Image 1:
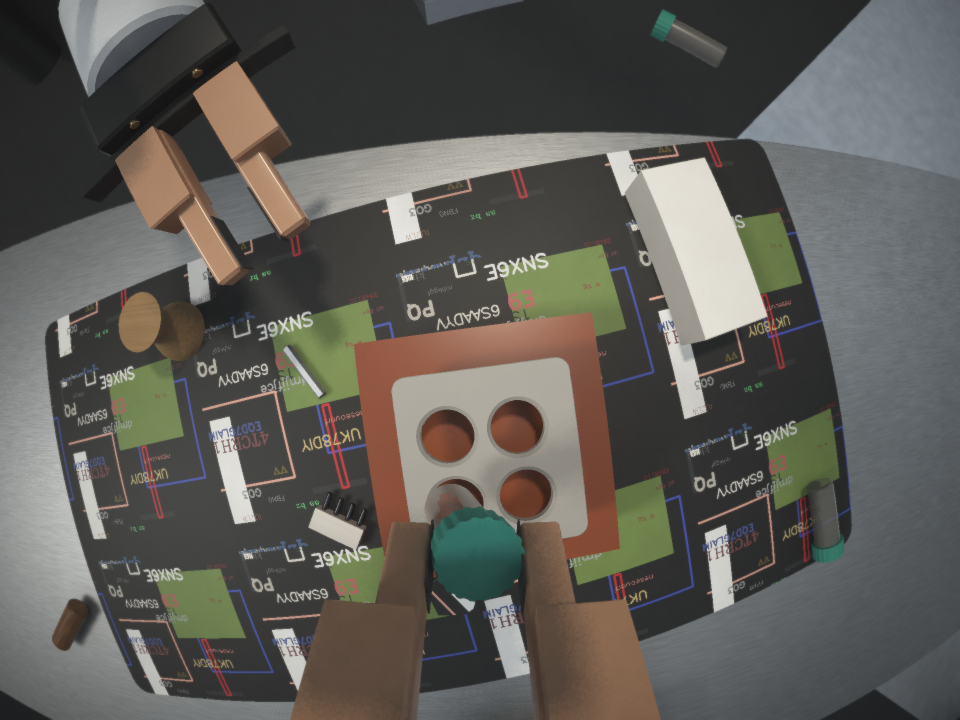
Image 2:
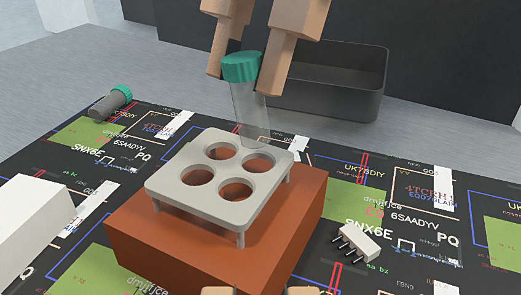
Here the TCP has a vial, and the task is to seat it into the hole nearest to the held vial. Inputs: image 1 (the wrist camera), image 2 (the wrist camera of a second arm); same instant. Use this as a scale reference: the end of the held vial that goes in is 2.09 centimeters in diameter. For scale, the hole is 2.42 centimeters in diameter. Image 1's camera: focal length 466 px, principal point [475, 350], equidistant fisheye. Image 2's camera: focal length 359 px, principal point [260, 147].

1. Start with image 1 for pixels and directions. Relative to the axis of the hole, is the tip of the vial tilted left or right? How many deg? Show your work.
Tip at [450, 508]
50 mm back along its center line: [473, 548]
If it were straight, that would be at [441, 549]
The difference has a component of 31.8 px right
At about 3.35 px/mm, that's 31.8 / 3.35 = 9.5 mm
Its back end leans asin(9.5 / 50) = 11° that way, so its tip points left
Final answer: left, 11°
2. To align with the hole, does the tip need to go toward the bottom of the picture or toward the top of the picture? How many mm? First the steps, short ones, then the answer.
Tip at [450, 508], hole at [456, 505]
Gap along the axis ≈ 20.8 mm
Pushed straight in, it lands at [452, 496]
Its miss has a component of 8.8 px toward the top of the picture
Scale that way ≈ 2.14 px/mm
Offset = 8.8 / 2.14 = 4.1 mm
Final answer: down, 4.1 mm
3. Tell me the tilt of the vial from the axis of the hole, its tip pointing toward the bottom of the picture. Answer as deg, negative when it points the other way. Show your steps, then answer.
Tip at [450, 508]
50 mm back along its center line: [473, 548]
If it were straight, that would be at [441, 549]
The difference has a component of 0.4 px toward the bottom of the picture
At about 3.07 px/mm, that's 0.4 / 3.07 = 0.1 mm
Its back end leans asin(0.1 / 50) = 0° that way
Final answer: 0
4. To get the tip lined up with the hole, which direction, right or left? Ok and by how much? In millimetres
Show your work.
Tip at [450, 508], hole at [456, 505]
Gap along the axis ≈ 20.8 mm
Pushed straight in, it lands at [452, 496]
Its miss has a component of 4.2 px left
Scale that way ≈ 2.24 px/mm
Offset = 4.2 / 2.24 = 1.9 mm
Final answer: right, 1.9 mm
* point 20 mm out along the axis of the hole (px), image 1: [454, 517]
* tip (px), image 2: [256, 141]
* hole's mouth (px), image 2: [257, 161]
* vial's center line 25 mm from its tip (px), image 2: [250, 109]
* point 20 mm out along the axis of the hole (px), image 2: [257, 139]
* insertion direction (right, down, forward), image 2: [-0.01, 0.80, 0.60]
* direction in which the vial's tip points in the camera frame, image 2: [0.15, 0.85, 0.50]
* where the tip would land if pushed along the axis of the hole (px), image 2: [256, 165]
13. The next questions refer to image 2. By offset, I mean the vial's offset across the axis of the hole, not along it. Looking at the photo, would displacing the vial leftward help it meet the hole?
No
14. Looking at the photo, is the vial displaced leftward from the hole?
Yes
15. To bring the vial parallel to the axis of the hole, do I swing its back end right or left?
right
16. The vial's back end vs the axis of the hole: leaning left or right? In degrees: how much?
left, 9°
